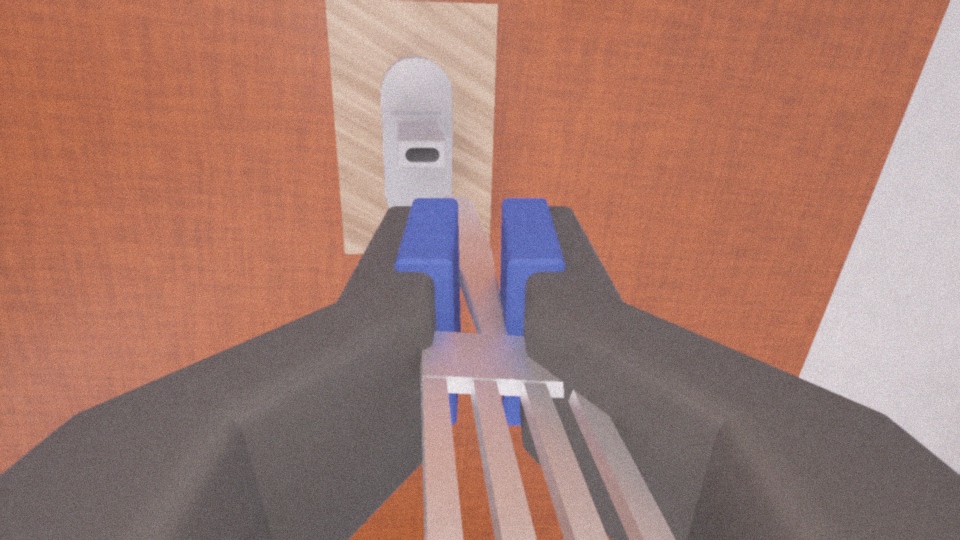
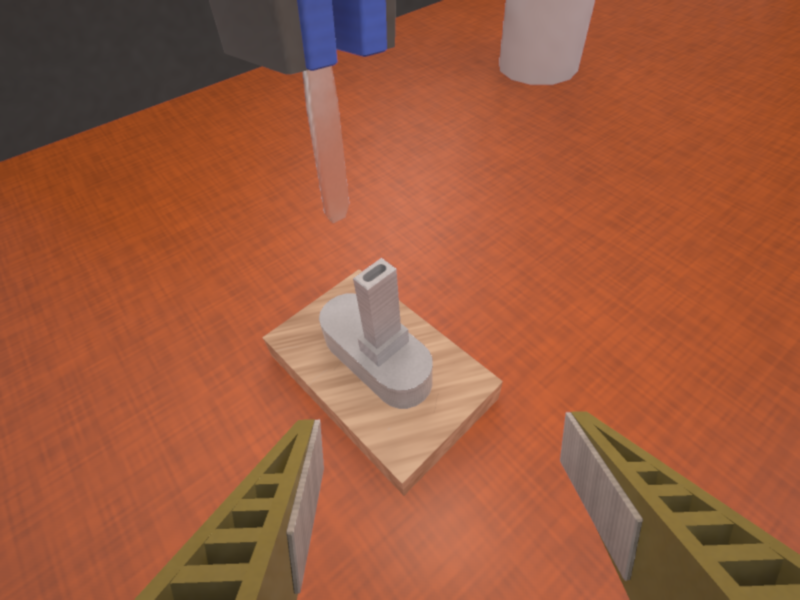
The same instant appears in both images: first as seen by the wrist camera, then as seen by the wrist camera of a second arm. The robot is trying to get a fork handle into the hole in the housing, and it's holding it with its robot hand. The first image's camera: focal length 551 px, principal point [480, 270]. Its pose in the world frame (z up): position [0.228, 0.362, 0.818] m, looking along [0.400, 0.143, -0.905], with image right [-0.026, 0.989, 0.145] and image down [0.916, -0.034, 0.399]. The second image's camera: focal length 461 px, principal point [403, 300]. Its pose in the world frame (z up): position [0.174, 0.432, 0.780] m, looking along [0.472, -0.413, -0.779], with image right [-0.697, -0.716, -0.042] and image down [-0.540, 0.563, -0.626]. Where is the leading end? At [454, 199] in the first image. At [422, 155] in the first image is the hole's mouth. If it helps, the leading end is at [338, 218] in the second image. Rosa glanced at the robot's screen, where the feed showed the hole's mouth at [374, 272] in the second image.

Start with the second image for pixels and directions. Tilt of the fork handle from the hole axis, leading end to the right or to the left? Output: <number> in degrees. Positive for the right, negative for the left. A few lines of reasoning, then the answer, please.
Leading end at [338, 218]
30 mm back along its center line: [325, 124]
If it were straight, that would be at [319, 124]
The difference has a component of 5.5 px to the right
At about 4.11 px/mm, that's 5.5 / 4.11 = 1.3 mm
Its back end leans asin(1.3 / 30) = 2° that way, so its leading end points to the left
So: -2

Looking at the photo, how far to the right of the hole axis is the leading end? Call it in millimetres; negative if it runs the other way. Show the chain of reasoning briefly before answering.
Leading end at [338, 218], hole at [374, 272]
Gap along the axis ≈ 24.8 mm
Pushed straight in, it lands at [349, 274]
Its miss has a component of 25.0 px to the left
Scale that way ≈ 2.97 px/mm
Offset = 25.0 / 2.97 = 8.4 mm
So: -8.4

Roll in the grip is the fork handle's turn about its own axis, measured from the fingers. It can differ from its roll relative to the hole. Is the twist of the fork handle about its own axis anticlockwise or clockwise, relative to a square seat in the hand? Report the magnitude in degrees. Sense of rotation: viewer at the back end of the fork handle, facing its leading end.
Clockwise, 7°
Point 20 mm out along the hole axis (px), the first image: [426, 172]
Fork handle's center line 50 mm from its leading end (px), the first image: [477, 278]
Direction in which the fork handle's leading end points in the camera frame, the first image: [-0.11, -0.37, 0.92]
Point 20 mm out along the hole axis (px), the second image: [368, 228]
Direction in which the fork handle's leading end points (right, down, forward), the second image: [0.00, 0.63, 0.78]
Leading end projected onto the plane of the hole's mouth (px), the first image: [445, 174]
